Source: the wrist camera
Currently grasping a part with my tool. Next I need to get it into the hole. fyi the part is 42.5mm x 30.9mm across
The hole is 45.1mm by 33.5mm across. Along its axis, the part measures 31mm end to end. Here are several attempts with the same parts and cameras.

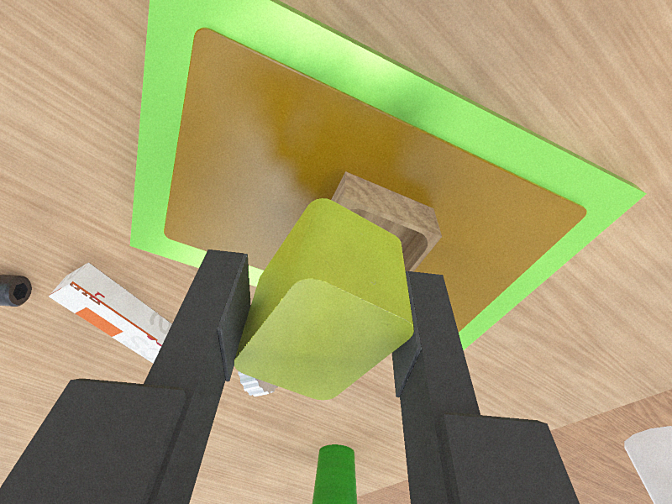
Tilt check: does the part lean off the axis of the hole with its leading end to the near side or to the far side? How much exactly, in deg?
Far side, 0.5°
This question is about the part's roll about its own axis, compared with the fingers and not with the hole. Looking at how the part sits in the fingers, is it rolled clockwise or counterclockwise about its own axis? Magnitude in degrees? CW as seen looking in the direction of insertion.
Clockwise, 25.3°
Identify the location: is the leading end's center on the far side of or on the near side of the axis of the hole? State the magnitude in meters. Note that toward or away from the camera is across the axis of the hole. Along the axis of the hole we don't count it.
Near side, 0.0148 m
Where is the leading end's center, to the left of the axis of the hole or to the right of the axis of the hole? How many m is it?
Left, 0.0123 m
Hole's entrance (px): (362, 266)

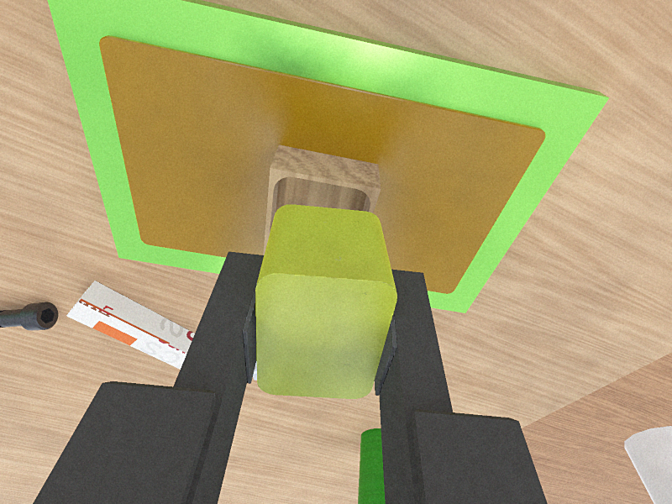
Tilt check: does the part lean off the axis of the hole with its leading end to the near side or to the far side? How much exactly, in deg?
Far side, 6.4°
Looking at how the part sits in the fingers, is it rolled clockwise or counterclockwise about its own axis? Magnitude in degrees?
Counterclockwise, 0.1°
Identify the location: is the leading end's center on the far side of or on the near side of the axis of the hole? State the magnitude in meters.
Near side, 0.0056 m
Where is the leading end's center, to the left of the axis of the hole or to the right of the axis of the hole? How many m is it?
Right, 0.0038 m
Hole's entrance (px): (315, 235)

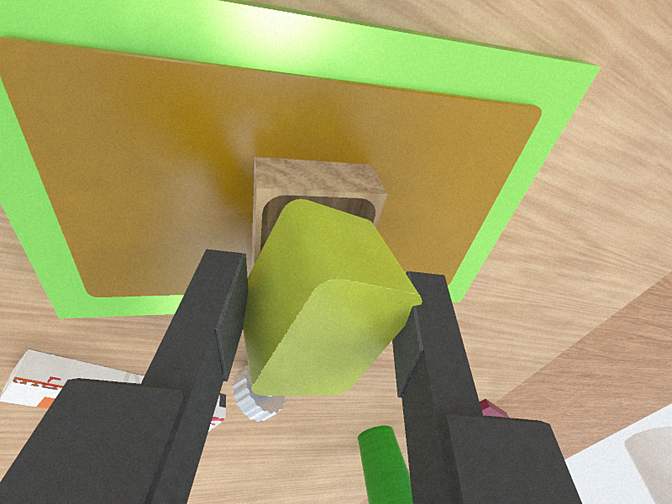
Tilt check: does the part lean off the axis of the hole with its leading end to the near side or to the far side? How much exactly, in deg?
Far side, 0.6°
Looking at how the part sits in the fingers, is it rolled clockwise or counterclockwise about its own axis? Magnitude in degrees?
Clockwise, 23.4°
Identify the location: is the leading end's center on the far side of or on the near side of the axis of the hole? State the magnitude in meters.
Near side, 0.0004 m
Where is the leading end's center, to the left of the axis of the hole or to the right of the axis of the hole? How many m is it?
Left, 0.0029 m
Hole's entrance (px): (313, 256)

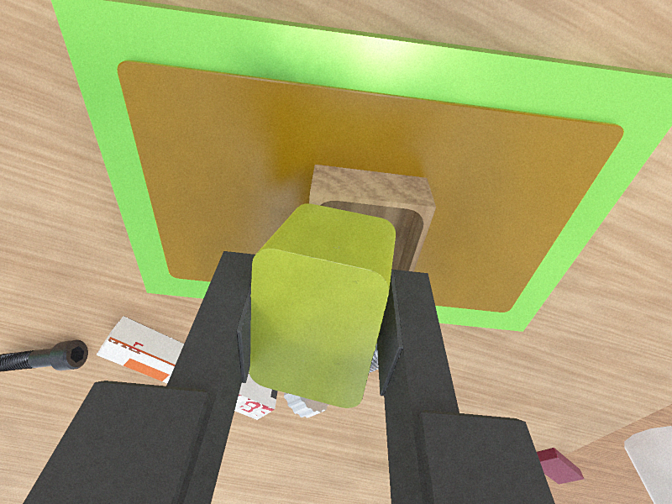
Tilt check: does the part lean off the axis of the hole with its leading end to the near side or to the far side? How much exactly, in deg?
Far side, 14.0°
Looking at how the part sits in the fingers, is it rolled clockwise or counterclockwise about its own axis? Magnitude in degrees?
Clockwise, 1.2°
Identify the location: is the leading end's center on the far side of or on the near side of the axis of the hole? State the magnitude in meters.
Near side, 0.0013 m
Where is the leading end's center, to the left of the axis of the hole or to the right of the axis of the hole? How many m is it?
Left, 0.0078 m
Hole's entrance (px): (360, 261)

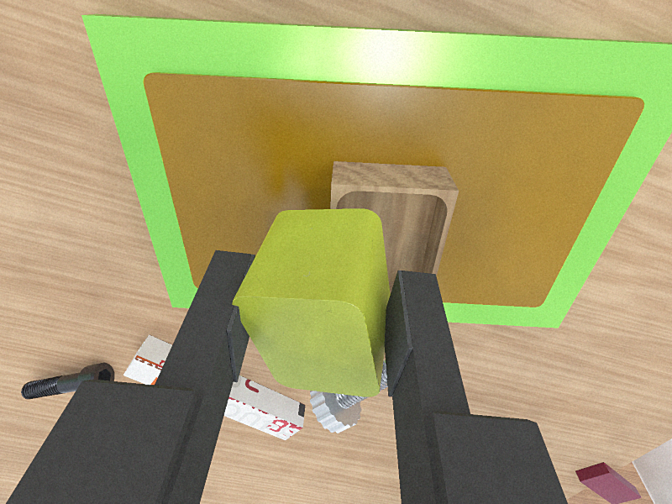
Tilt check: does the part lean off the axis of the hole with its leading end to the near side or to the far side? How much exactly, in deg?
Near side, 8.1°
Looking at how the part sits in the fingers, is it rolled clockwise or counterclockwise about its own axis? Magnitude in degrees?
Counterclockwise, 16.8°
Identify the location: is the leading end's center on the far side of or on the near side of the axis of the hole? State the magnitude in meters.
Near side, 0.0025 m
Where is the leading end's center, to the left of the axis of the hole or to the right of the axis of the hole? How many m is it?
Left, 0.0154 m
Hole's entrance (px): (385, 254)

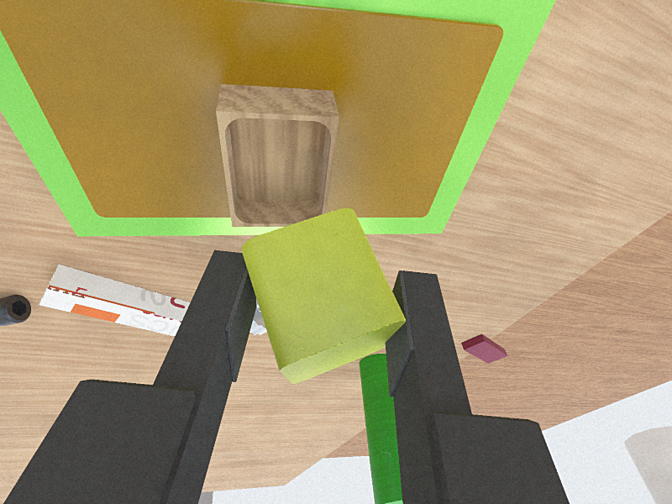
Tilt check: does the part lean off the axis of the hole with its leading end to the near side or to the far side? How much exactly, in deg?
Near side, 14.8°
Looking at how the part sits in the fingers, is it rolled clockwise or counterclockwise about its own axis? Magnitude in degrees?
Counterclockwise, 3.9°
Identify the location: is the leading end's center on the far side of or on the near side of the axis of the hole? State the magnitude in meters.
Far side, 0.0028 m
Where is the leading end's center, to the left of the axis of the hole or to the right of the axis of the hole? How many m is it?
Right, 0.0062 m
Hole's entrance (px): (279, 178)

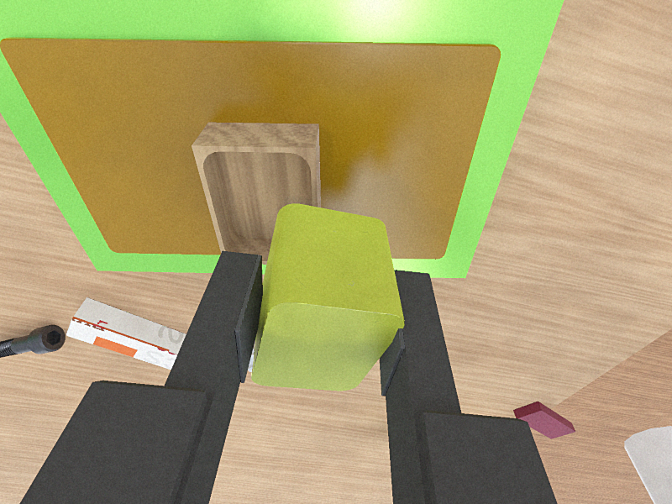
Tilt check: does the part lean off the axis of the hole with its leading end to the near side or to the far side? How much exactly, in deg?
Near side, 4.6°
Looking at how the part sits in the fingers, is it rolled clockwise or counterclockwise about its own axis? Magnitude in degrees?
Clockwise, 9.6°
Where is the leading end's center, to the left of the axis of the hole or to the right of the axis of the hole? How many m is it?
Right, 0.0203 m
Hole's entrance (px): (263, 213)

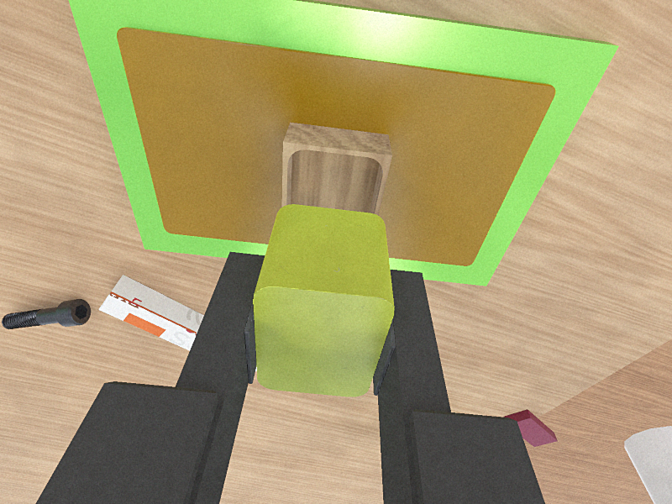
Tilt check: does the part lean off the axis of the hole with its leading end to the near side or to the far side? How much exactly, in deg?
0.0°
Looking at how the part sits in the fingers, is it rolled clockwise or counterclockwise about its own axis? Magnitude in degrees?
0.0°
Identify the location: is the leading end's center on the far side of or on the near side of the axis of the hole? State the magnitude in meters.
0.0000 m
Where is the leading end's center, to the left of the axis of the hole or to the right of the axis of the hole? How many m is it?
0.0000 m
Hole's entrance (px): (330, 208)
